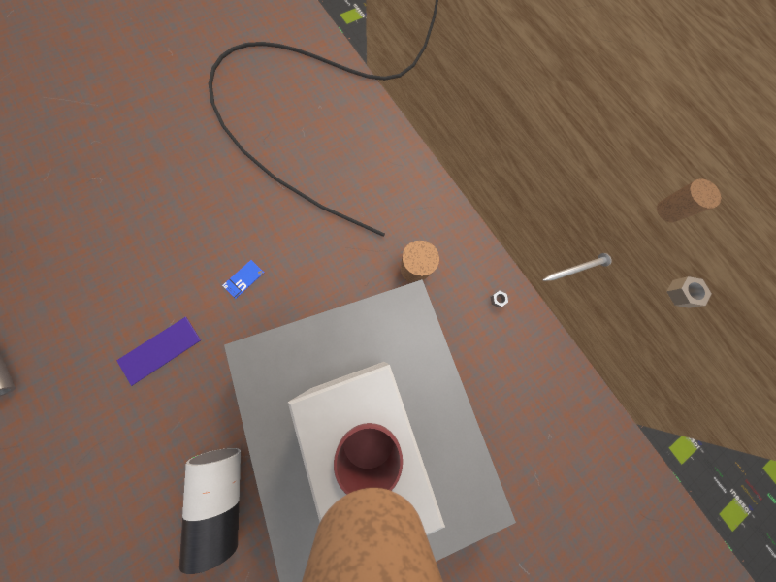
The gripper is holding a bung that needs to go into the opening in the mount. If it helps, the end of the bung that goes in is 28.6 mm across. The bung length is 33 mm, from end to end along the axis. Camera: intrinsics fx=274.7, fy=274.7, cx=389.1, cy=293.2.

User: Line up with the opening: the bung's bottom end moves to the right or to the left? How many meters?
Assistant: Left, 0.0006 m
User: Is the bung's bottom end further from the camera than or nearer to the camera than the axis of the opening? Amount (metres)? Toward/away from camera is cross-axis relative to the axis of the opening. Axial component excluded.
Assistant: Nearer, 0.0051 m
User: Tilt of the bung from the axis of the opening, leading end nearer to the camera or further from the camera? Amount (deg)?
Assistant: Nearer, 12°
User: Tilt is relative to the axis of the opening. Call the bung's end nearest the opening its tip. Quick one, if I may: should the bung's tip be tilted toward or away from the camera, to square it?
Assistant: Away
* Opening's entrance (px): [368, 462]
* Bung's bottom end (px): [370, 543]
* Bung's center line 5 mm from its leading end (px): [370, 563]
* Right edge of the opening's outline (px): [400, 461]
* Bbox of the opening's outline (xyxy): [336, 428, 400, 498]
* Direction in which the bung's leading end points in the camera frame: [-0.09, 0.01, 1.00]
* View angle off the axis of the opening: 19°
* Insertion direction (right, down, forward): [-0.07, 0.21, 0.97]
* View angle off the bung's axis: 42°
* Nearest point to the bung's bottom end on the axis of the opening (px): [367, 569]
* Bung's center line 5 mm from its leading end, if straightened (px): [370, 558]
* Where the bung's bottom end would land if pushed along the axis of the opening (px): [369, 450]
